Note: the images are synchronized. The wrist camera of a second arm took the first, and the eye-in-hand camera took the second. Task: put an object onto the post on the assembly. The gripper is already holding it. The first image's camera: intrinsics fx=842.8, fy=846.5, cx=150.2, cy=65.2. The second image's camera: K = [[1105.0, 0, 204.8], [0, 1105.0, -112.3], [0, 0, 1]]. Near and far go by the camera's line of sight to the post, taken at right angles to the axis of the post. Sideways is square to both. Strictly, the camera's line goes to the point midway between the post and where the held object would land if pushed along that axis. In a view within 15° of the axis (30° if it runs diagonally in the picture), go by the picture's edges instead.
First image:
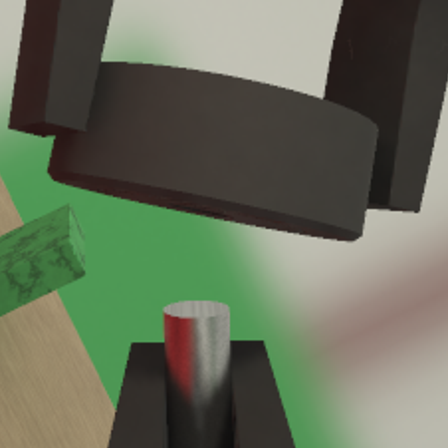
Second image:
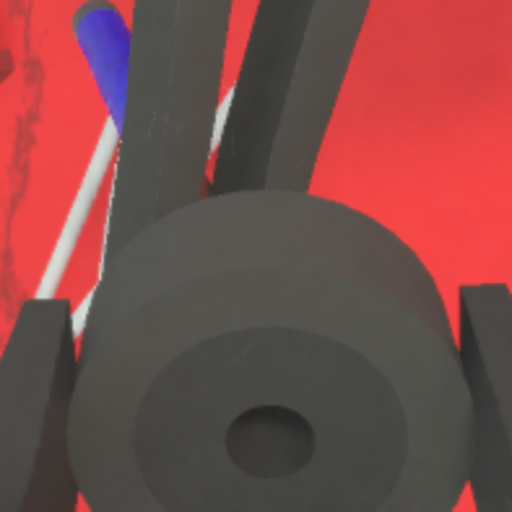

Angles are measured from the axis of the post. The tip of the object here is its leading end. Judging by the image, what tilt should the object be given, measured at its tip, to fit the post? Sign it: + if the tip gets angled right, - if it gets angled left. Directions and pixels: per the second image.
-16°

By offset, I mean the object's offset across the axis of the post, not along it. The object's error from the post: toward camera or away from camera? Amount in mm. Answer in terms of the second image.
Toward camera, 2 mm.

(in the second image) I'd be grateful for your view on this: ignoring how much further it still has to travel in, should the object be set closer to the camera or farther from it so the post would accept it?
farther
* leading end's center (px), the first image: [200, 210]
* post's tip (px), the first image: [196, 308]
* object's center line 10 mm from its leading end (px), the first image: [215, 128]
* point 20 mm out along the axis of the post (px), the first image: [190, 141]
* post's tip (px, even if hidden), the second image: [236, 298]
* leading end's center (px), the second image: [265, 345]
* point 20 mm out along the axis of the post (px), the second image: [293, 412]
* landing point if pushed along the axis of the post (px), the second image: [234, 283]
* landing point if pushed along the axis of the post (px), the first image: [203, 312]

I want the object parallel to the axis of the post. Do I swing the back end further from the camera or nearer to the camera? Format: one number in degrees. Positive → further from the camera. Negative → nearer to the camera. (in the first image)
-10

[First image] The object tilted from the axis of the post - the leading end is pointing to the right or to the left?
left

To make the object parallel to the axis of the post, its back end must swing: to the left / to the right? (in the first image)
left
